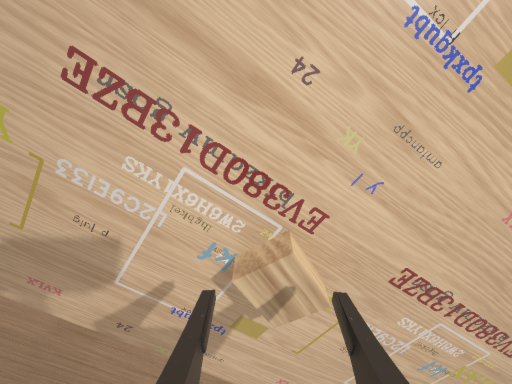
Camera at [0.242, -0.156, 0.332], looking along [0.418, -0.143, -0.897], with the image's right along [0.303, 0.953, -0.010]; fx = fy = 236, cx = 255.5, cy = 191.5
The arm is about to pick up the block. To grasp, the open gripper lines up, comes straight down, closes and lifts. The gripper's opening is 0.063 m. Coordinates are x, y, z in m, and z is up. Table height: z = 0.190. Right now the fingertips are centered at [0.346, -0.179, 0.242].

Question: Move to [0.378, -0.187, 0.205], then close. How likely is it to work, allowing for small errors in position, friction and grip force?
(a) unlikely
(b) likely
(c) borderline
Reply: a
